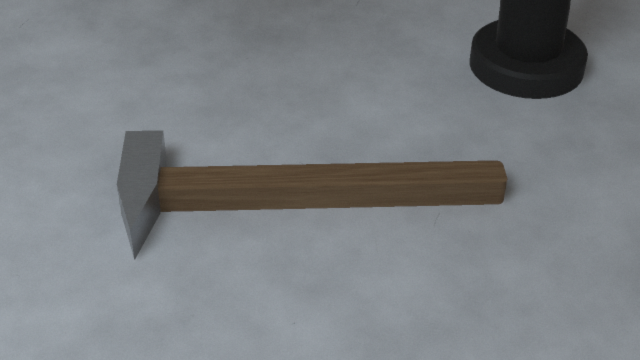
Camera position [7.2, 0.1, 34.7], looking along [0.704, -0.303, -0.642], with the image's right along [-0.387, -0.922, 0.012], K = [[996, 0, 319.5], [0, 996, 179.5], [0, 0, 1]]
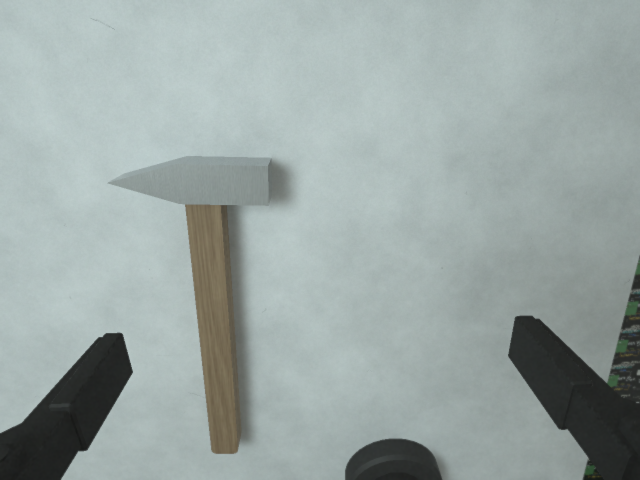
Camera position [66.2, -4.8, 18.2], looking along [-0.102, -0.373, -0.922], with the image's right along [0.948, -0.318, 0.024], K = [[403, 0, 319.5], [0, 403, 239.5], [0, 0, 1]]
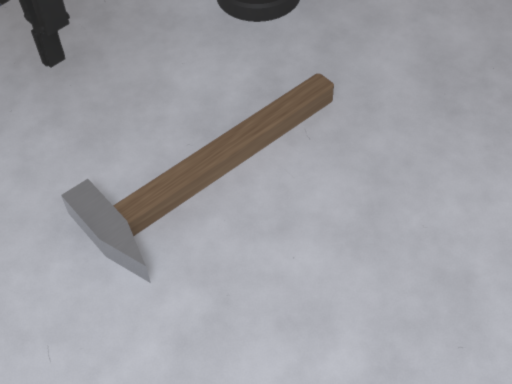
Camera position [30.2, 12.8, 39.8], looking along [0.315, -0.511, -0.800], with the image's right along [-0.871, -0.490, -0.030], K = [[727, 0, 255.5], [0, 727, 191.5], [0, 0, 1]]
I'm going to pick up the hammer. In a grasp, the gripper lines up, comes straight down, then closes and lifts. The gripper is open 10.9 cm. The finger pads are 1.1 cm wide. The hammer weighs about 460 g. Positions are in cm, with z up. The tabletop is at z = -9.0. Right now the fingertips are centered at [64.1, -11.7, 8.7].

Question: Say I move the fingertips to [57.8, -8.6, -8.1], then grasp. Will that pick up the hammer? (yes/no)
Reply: no
